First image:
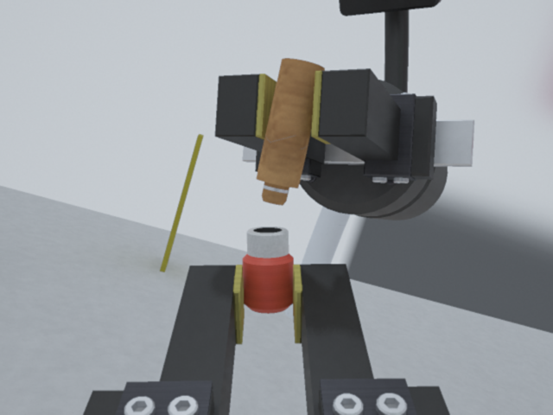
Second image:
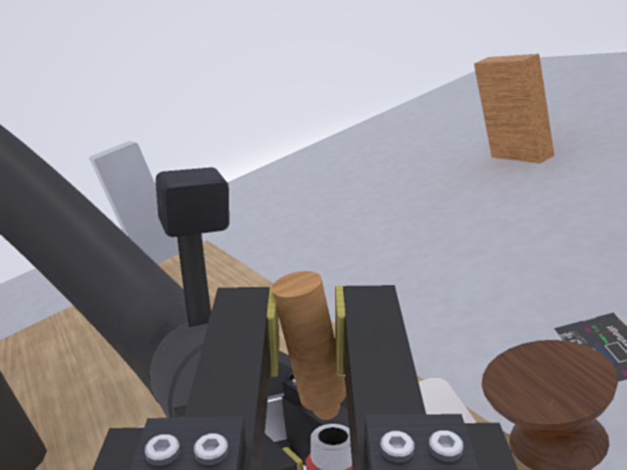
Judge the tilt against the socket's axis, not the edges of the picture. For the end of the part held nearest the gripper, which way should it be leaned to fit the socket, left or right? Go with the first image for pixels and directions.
left
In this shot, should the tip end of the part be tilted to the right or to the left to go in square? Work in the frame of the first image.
It should be tilted to the right.
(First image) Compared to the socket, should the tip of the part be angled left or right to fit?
Right.
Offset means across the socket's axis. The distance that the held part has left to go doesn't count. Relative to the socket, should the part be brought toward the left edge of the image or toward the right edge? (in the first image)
It should be brought toward the left edge.
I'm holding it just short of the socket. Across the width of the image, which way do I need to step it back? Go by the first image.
To the left.
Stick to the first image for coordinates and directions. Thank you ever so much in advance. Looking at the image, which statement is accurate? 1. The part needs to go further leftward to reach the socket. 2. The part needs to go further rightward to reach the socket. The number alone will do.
1
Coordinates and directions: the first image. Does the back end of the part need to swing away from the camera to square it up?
No
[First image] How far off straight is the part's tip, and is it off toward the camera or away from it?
3°, toward the camera
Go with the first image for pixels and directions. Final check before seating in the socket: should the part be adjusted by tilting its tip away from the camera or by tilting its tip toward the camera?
It should be adjusted by tilting its tip 3° away from the camera.
